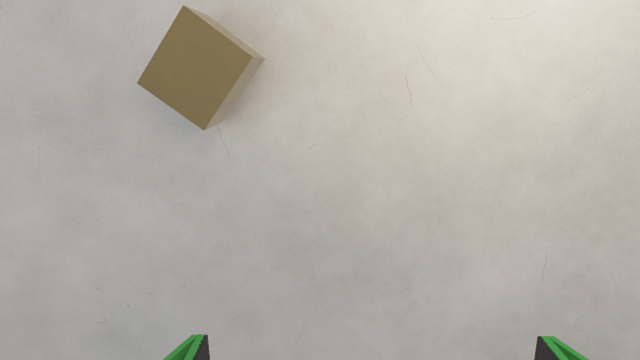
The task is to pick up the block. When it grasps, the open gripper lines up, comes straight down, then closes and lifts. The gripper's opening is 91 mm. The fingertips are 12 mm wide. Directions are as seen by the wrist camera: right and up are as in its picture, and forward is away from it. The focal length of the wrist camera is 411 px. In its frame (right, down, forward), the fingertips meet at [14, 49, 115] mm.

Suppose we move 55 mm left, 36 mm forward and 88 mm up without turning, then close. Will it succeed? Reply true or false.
true

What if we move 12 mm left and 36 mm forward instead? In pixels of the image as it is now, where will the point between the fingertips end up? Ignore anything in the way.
[326, 312]

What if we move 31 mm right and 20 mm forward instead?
[456, 327]

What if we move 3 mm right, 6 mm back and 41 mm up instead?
[382, 208]

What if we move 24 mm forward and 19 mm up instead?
[361, 269]

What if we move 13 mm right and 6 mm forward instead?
[411, 345]
